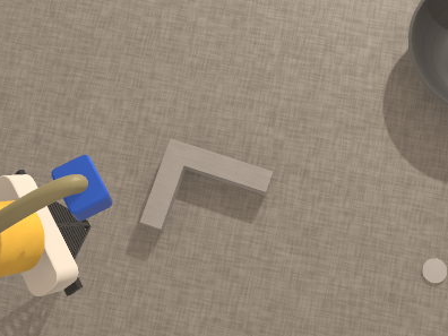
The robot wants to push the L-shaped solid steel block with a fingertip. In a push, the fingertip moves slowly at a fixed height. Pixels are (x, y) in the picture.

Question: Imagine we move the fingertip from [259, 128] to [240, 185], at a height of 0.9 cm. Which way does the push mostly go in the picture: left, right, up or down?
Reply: down

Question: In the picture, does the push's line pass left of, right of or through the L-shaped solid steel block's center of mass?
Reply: Right of it

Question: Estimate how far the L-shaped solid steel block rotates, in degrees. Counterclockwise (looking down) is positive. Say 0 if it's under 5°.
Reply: -26
